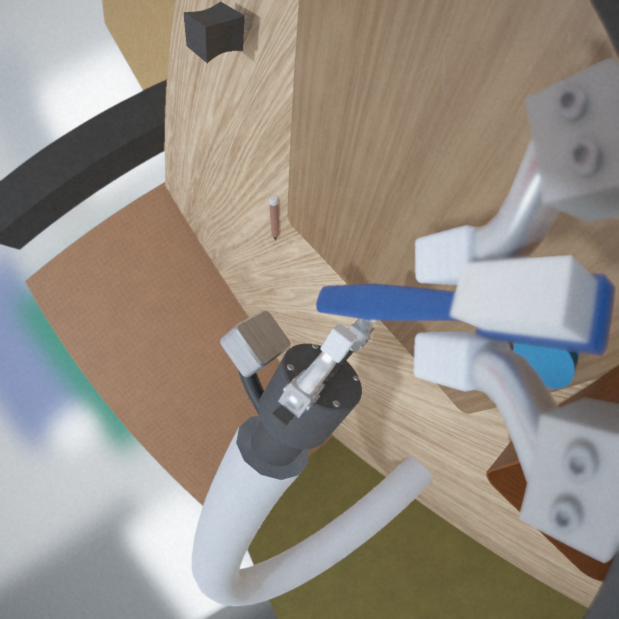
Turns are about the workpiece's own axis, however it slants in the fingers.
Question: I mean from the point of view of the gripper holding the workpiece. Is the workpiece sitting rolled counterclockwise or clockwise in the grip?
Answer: Clockwise
